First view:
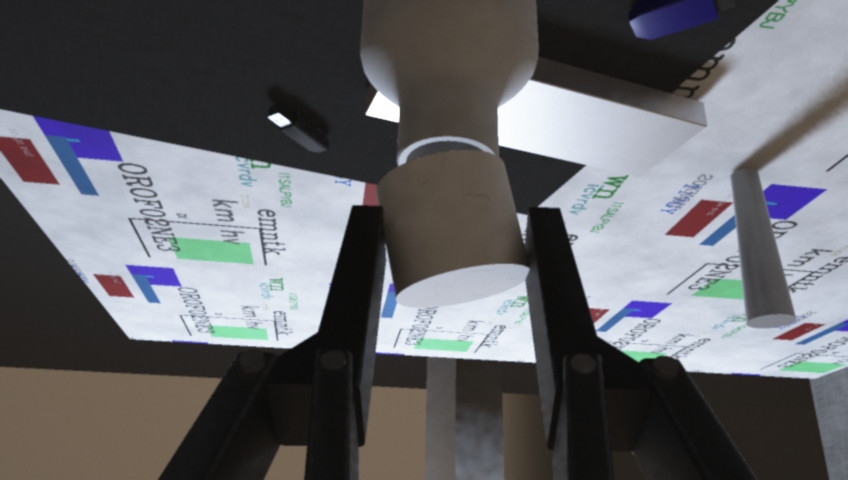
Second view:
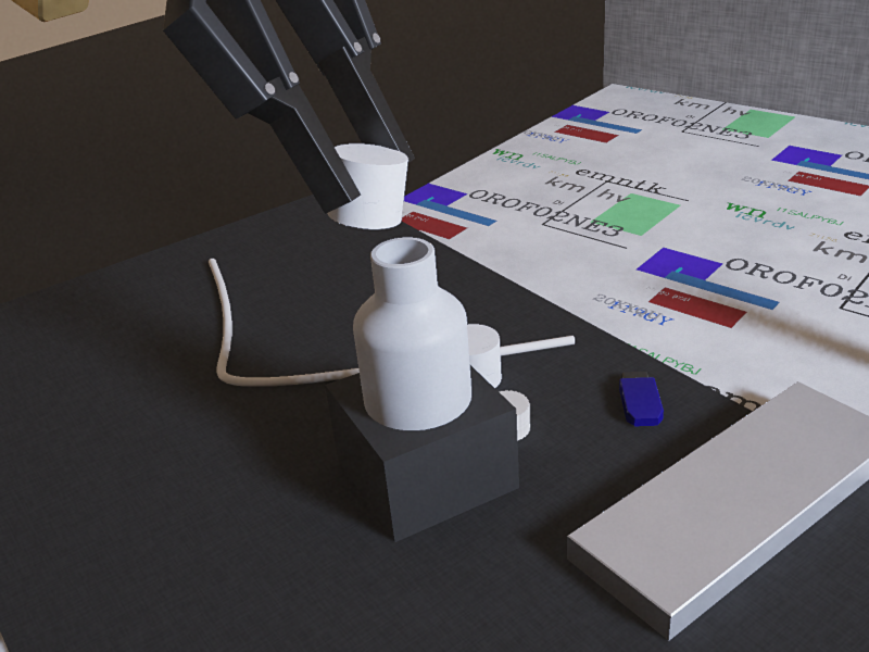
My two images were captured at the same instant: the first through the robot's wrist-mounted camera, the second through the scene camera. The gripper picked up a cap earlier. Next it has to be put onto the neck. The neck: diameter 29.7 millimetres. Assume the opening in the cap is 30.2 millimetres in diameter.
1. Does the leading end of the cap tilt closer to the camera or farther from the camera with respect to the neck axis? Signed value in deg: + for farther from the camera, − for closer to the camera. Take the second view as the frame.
-6
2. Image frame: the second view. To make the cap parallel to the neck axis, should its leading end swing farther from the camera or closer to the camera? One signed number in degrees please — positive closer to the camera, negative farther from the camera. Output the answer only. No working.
-6
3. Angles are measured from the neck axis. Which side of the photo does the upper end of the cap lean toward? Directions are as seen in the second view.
The right.
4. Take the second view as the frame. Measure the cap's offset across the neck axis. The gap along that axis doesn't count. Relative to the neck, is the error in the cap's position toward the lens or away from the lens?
Away from the lens
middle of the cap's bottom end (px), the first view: (440, 179)
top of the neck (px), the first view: (448, 163)
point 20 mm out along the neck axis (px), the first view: (447, 225)
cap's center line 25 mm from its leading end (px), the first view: (460, 271)
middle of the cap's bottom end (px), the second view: (364, 216)
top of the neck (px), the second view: (402, 251)
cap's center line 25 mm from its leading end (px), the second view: (369, 163)
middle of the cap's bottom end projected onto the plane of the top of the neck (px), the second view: (368, 246)
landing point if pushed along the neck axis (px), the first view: (441, 129)
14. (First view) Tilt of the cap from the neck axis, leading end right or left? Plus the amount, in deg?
left, 12°
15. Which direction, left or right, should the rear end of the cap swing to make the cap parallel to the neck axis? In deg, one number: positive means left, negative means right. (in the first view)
12
